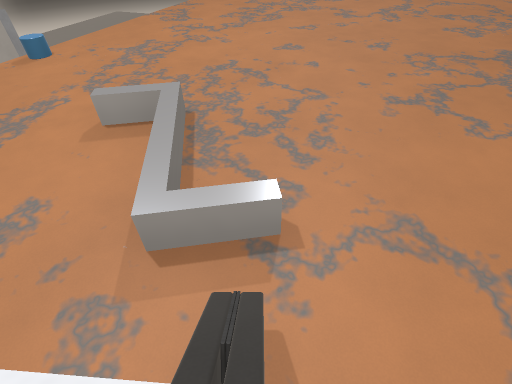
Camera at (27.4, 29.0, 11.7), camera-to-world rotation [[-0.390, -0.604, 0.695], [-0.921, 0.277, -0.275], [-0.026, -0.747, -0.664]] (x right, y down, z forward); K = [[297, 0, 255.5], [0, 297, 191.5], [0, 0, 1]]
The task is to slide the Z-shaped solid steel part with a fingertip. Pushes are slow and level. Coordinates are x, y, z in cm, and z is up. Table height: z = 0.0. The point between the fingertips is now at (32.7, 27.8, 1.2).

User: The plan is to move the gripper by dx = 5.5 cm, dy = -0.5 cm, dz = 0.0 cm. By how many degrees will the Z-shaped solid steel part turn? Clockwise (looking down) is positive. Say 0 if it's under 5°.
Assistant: 0

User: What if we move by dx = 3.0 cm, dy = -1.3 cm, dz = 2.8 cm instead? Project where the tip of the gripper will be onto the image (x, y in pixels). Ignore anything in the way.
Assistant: (238, 194)

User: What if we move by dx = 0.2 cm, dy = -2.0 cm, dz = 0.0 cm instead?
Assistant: (283, 284)

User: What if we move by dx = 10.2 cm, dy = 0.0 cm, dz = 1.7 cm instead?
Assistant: (173, 137)

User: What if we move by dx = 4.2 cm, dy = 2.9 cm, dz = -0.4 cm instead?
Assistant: (145, 256)

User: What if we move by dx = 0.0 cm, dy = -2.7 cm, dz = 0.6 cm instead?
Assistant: (301, 274)
